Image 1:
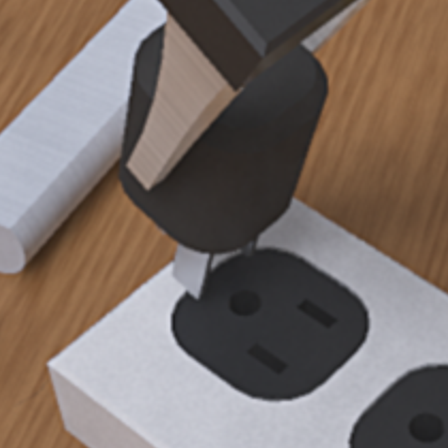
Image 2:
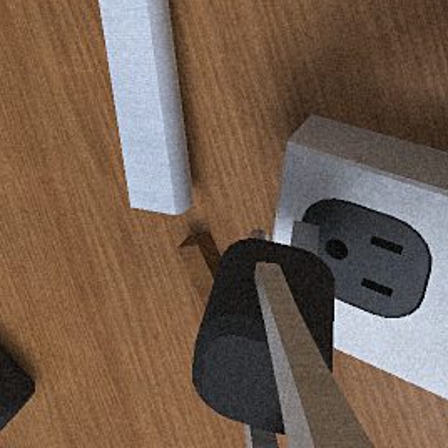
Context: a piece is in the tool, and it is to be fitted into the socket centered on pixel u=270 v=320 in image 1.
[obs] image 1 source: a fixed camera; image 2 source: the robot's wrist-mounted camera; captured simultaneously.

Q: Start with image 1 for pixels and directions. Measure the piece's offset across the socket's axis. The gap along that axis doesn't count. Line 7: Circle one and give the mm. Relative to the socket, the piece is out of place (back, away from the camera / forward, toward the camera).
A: Back, away from the camera, 13 mm
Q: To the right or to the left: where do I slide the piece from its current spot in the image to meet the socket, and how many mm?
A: To the right, 12 mm
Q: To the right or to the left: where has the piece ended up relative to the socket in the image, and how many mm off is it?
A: To the left, 12 mm
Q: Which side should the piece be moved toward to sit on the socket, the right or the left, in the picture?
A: right
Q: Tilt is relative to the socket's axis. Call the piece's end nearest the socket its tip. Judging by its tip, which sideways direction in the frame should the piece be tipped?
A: Right
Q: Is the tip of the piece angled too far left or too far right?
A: Too far left
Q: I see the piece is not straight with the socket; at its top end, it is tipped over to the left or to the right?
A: It is tipped to the right.
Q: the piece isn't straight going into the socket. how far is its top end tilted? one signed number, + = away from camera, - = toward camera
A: -10°
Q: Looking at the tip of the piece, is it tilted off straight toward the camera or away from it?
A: Away
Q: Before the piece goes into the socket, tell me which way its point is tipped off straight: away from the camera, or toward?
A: Away
